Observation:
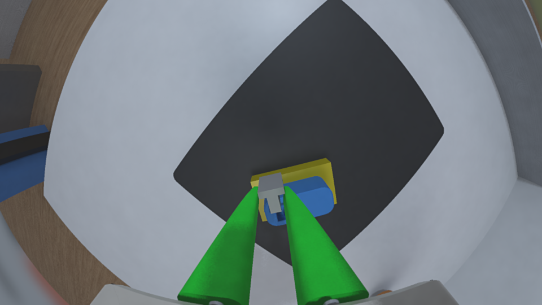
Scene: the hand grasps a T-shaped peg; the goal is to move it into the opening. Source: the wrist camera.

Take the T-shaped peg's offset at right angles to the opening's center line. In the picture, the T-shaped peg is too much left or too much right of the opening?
Too much left
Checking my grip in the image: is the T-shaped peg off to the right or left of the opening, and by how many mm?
Left, 5.8 mm
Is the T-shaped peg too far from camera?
No
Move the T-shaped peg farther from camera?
Yes
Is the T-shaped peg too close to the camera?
Yes.
